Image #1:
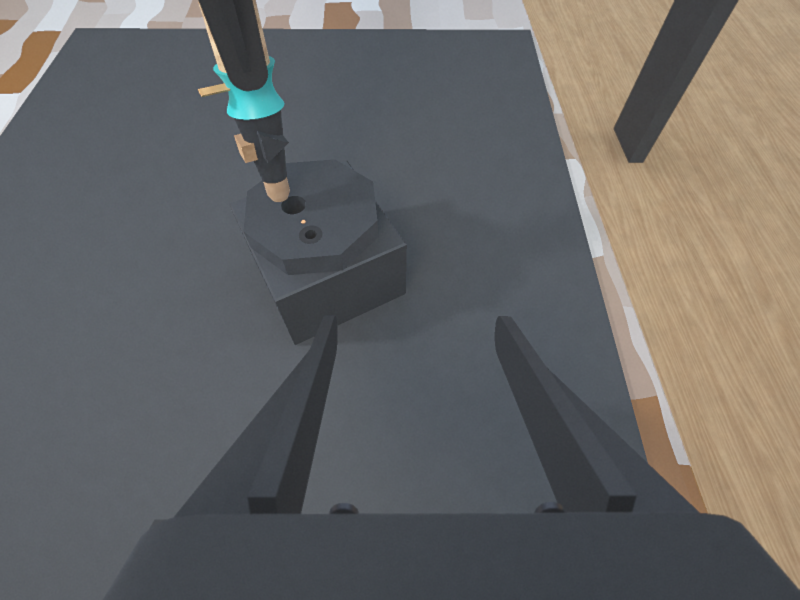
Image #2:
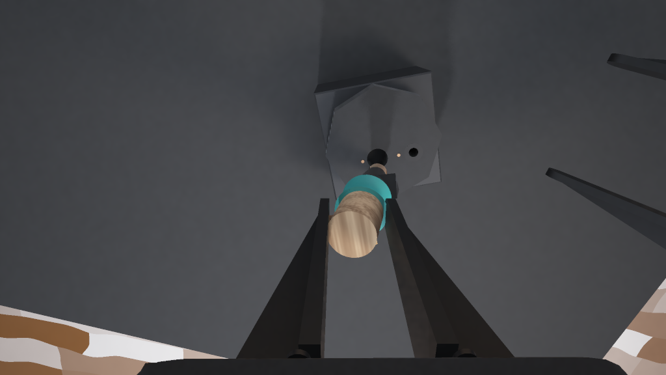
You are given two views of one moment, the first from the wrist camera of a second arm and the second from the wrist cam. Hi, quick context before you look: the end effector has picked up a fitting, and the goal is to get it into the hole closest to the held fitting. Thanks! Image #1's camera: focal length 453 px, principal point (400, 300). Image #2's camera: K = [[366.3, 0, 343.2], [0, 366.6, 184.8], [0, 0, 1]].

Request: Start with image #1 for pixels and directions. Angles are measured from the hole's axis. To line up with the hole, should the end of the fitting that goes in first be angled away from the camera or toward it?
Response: away

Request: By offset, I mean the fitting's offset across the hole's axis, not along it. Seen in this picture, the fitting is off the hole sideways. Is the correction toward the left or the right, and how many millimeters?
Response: Toward the right, 5.5 mm

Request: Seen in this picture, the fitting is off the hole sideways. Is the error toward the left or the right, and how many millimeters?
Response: Toward the left, 5.5 mm

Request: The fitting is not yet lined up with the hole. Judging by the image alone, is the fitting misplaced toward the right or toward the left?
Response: Toward the left
